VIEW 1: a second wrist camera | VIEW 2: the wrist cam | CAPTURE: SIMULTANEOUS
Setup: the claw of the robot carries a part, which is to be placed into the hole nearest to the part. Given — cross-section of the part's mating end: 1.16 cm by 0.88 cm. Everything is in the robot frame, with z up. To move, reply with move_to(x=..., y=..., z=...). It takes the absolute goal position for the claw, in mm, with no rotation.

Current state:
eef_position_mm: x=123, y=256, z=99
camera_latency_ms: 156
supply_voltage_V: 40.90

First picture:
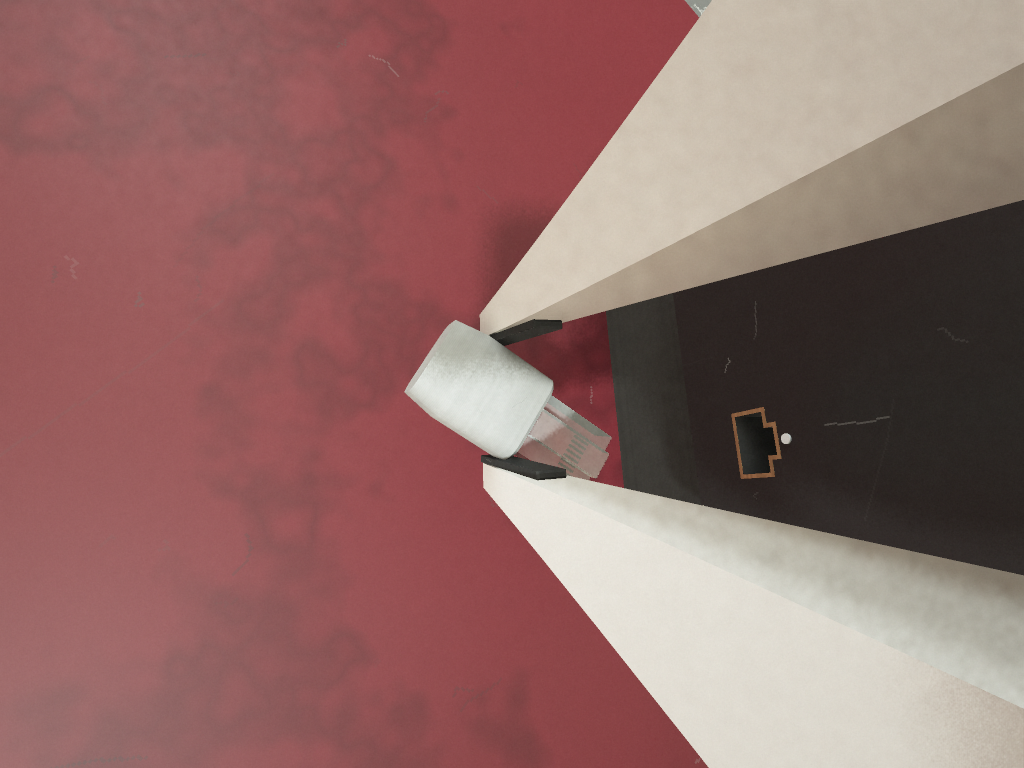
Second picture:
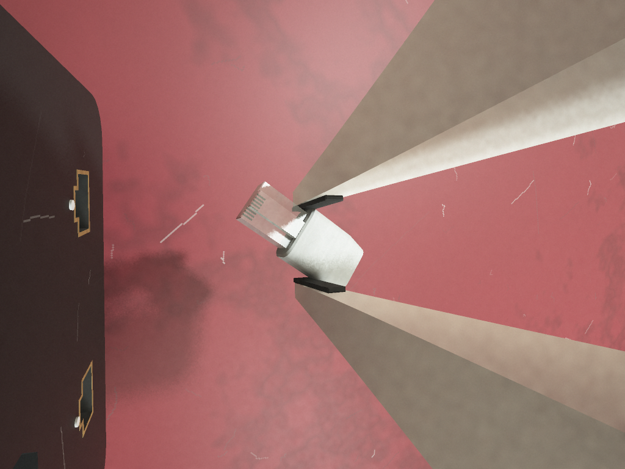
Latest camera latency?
156 ms
